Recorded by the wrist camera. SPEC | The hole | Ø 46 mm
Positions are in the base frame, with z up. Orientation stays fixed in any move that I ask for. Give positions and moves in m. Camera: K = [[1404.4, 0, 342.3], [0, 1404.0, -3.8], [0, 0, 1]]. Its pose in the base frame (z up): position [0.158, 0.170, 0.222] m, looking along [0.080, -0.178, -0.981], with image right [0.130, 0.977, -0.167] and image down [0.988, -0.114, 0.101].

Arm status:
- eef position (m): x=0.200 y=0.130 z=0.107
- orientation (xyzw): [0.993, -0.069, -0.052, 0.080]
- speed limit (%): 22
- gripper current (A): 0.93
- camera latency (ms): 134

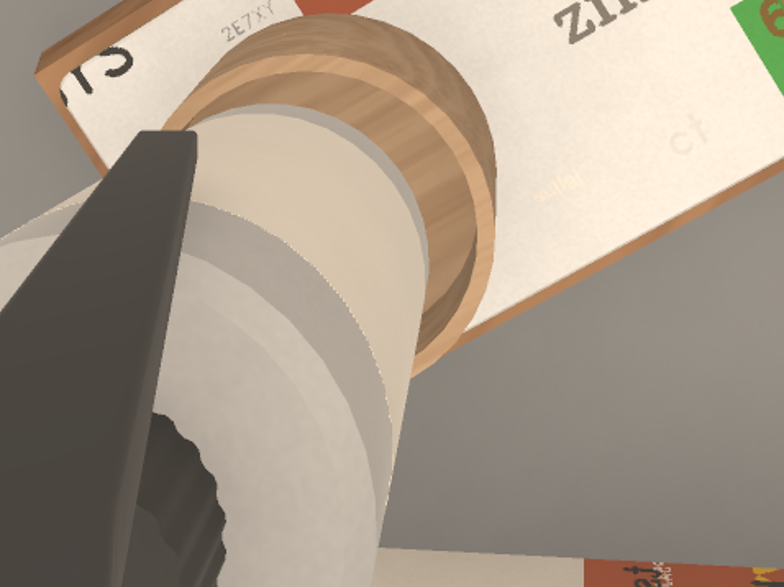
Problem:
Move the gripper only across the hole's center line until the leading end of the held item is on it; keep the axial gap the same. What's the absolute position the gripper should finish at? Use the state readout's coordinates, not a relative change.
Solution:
x=0.202 y=0.133 z=0.107

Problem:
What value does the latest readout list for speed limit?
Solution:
22%

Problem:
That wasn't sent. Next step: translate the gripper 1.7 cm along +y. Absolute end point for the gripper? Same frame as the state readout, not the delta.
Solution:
x=0.200 y=0.147 z=0.107
